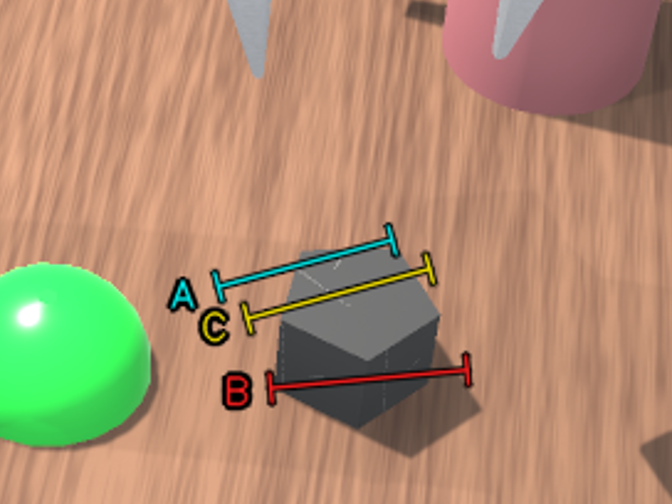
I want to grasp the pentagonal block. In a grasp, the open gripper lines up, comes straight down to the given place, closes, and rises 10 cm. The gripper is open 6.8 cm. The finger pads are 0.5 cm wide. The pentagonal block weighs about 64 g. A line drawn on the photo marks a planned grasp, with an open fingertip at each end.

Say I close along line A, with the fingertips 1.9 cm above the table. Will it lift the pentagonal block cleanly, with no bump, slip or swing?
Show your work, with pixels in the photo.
Open fingertips: (218, 286) and (391, 240)
Way in: clear.
Between the pads: nothing. They close 0.6 cm to the side of it.
Answer: No.
